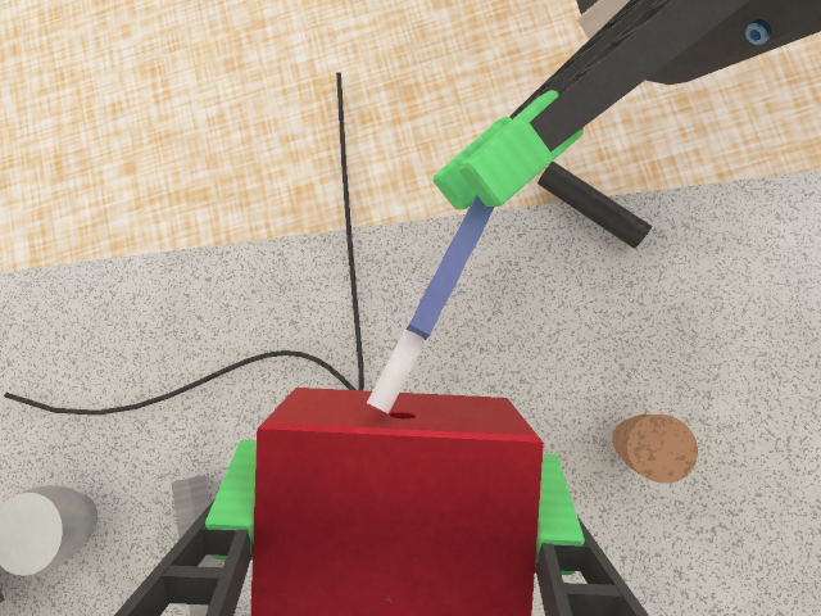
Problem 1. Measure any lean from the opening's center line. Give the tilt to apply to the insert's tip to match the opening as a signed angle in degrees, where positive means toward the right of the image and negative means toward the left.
+24.5°

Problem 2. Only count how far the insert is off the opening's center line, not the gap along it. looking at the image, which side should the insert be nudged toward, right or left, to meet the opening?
right

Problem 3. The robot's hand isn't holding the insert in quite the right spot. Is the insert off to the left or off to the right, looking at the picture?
It's off to the left.

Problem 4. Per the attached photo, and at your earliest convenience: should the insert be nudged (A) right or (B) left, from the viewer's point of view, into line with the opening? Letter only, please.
A

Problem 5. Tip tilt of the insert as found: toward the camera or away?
As found, the tip is tilted 18.6° toward the camera.

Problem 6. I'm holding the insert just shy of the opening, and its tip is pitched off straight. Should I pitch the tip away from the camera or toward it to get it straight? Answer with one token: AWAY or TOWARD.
AWAY

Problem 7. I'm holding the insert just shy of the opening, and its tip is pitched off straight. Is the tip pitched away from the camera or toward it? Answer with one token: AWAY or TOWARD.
TOWARD
